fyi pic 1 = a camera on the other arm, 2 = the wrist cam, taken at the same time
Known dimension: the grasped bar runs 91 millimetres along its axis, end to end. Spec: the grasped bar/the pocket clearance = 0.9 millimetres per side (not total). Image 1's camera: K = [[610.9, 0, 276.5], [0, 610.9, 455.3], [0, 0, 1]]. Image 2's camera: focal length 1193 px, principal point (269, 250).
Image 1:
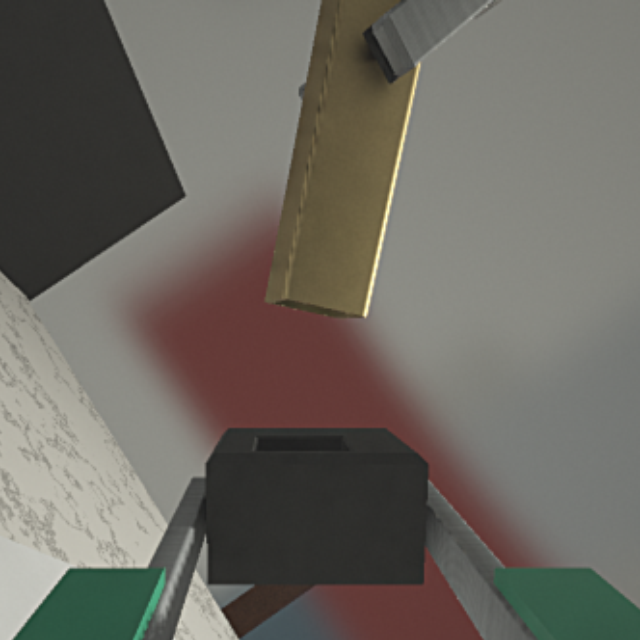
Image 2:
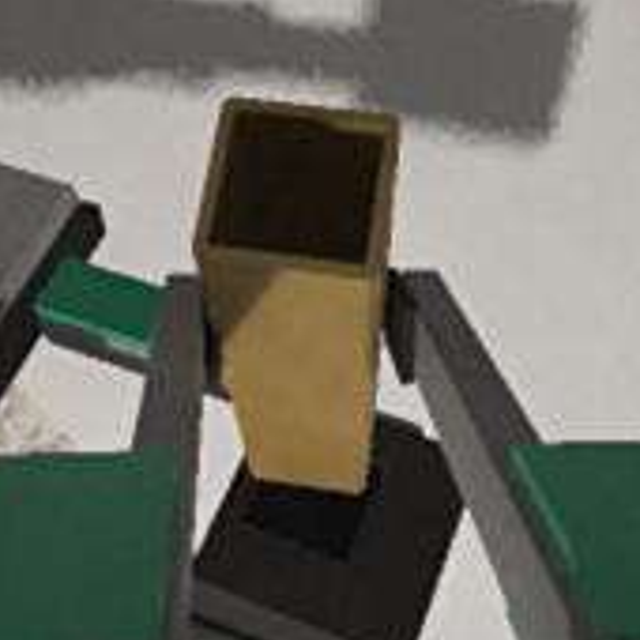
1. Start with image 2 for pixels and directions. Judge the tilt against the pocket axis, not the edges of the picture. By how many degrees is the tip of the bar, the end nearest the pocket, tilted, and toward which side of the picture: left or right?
2° to the right

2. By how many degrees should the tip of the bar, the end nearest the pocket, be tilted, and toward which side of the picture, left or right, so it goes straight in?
2° to the left

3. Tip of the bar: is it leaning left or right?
Right.

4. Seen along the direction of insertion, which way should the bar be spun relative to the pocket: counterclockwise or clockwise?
It should be spun clockwise.

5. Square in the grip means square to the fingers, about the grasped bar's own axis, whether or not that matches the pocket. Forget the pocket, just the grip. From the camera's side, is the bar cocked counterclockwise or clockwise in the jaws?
clockwise

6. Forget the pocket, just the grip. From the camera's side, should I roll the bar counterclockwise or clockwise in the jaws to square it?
counterclockwise

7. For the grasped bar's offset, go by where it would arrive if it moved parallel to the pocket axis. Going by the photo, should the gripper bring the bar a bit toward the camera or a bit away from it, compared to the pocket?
A bit away from the camera, 2.5 mm.

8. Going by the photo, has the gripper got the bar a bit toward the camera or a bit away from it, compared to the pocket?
A bit toward the camera, 2.5 mm.

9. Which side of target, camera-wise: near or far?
Near.

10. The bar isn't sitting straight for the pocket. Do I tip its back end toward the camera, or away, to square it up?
Away

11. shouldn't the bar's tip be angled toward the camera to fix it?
yes

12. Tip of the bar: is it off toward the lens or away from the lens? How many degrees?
Away from the lens, 11°
